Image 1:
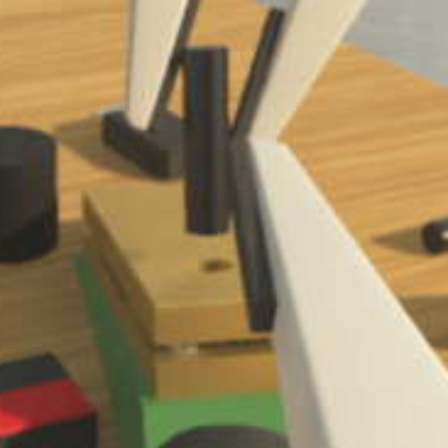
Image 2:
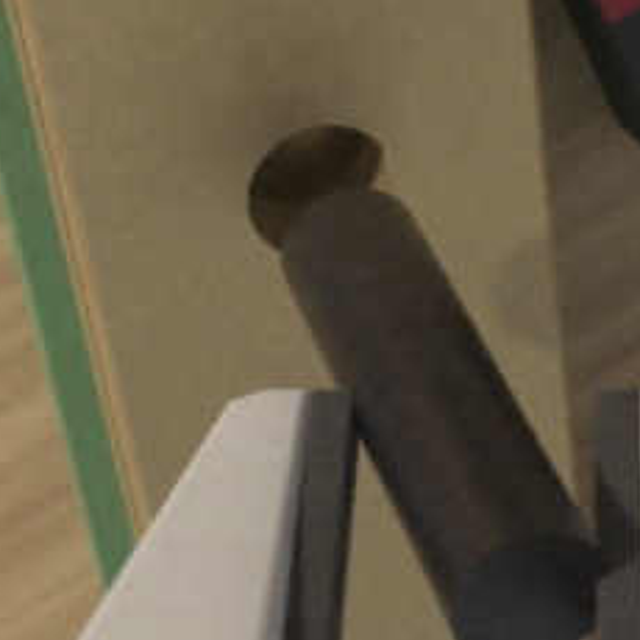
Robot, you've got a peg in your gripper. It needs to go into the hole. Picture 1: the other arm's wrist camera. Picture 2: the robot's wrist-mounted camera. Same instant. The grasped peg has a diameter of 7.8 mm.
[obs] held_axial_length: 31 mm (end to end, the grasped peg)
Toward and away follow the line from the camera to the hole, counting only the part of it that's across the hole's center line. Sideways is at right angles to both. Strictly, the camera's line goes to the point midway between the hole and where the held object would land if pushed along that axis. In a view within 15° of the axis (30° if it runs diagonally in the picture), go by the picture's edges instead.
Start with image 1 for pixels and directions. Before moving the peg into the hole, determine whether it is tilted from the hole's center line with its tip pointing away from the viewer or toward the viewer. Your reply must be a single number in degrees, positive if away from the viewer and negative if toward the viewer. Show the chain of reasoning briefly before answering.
If it were straight, the peg would be seen about 76° from end-on
It's seen about 76° from end-on
Its tail end leans 76 - 76 = 0°
Final answer: 0

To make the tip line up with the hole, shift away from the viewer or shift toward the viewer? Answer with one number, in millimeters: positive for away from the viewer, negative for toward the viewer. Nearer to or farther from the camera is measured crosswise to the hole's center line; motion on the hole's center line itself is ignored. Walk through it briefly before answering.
Image 1: tip at [207, 230], hole at [208, 265]
Image 2: tip at [351, 251], hole at [322, 192]
Let g be the gap along the axis, d the offset away from image 1's camera, and s the offset to the right in image 1
s ≈ 0.0 mm
In image 1 it looks 5.9 mm out along the axis: 0.97 g + 0.26 d = 5.9
In image 2 it looks 3.5 mm out along the axis: 0.55 g + 0.74 d - 0.39 s = 3.5
Solving: g = 6.0 mm, d = 0.3 mm
Final answer: -0.3

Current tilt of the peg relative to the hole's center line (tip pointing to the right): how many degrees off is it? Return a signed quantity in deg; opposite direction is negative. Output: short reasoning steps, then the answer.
Tip at [207, 230]
30 mm back along its center line: [205, 52]
If it were straight, that would be at [205, 52]
The difference has a component of 0.2 px to the left
At about 6.11 px/mm, that's 0.2 / 6.11 = 0.0 mm
Its tail end leans asin(0.0 / 30) = 0° that way
Final answer: 0
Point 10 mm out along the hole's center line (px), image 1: [207, 208]
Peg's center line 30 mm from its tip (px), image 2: [526, 591]
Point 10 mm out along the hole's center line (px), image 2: [370, 287]
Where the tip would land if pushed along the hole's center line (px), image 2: [322, 195]
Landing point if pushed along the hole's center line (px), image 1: [208, 265]

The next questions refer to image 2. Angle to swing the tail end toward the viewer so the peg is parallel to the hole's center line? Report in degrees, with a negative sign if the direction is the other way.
0

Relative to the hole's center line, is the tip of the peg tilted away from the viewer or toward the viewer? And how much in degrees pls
0°
